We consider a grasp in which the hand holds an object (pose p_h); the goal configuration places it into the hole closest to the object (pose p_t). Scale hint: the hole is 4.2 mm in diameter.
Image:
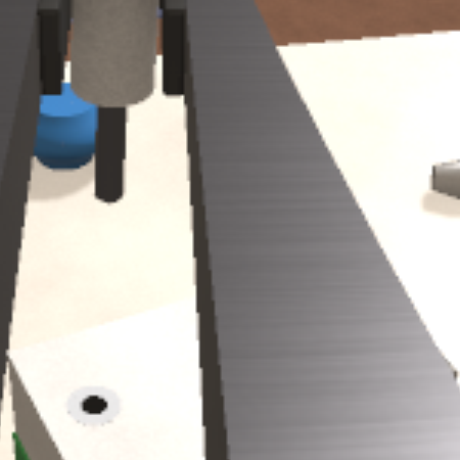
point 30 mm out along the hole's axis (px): (88, 265)
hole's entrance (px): (93, 405)

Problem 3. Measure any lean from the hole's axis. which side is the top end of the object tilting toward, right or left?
right
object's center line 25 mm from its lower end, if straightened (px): (106, 37)
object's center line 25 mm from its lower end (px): (114, 37)
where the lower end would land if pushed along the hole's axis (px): (113, 406)
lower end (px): (108, 197)
